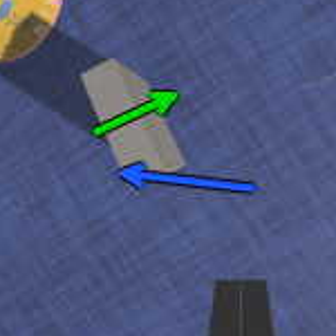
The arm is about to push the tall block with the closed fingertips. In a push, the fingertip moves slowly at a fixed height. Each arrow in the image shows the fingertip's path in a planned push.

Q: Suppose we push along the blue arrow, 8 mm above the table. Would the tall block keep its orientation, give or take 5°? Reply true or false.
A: false
